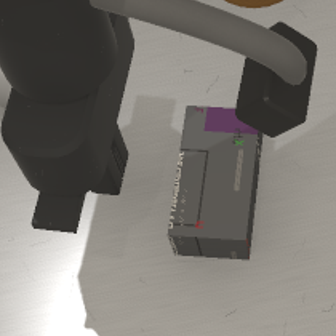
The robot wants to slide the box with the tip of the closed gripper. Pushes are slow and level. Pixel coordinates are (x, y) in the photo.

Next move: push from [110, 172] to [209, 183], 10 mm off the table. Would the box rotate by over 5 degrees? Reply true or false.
false
